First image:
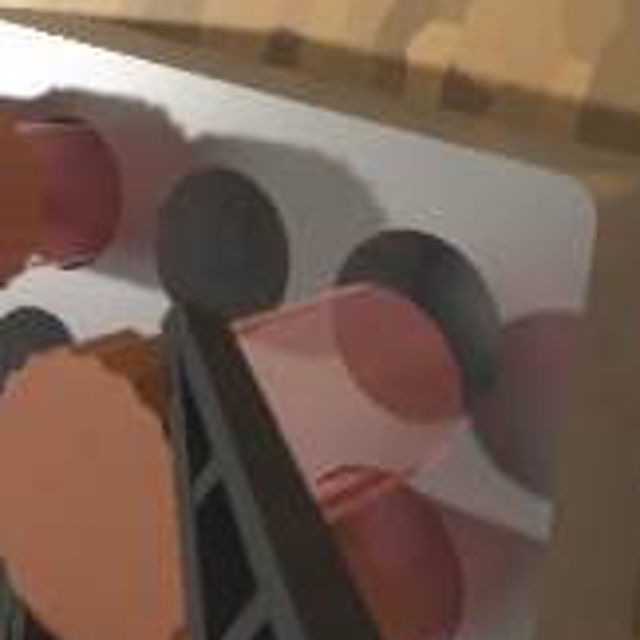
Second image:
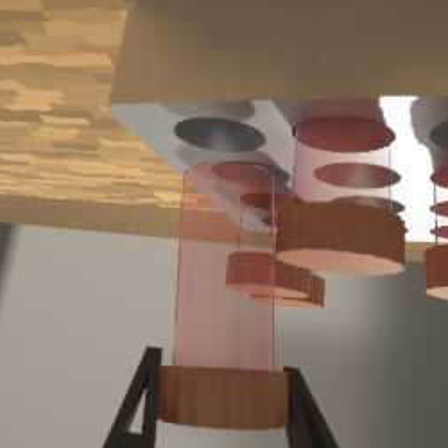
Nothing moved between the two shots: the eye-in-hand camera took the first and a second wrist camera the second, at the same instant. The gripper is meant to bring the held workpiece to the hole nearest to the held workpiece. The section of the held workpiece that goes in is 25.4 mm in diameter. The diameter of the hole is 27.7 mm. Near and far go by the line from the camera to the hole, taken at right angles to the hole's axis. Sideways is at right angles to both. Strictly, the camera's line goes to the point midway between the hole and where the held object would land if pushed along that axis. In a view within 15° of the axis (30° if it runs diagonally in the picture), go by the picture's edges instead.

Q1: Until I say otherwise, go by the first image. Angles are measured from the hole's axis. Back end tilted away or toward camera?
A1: away

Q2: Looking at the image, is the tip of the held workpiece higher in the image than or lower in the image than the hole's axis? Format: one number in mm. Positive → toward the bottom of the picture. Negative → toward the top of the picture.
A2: +5.3

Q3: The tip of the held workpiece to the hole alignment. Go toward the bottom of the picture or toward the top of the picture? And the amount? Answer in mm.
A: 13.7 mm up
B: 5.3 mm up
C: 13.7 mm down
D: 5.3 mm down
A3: B

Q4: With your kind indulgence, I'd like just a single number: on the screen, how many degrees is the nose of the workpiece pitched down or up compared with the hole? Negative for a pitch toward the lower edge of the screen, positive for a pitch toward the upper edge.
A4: +3°
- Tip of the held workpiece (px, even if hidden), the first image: (381, 376)
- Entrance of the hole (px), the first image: (412, 325)
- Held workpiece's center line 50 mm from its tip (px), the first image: (151, 475)
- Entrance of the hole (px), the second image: (219, 136)
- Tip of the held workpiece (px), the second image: (228, 173)
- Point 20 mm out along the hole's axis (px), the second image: (210, 201)
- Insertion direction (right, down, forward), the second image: [0.13, -0.91, 0.39]
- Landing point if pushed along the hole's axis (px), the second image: (232, 133)
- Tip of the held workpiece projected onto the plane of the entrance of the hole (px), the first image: (421, 363)

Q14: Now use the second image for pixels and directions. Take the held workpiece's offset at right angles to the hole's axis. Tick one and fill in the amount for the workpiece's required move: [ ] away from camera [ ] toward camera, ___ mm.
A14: Away from camera, 3.8 mm
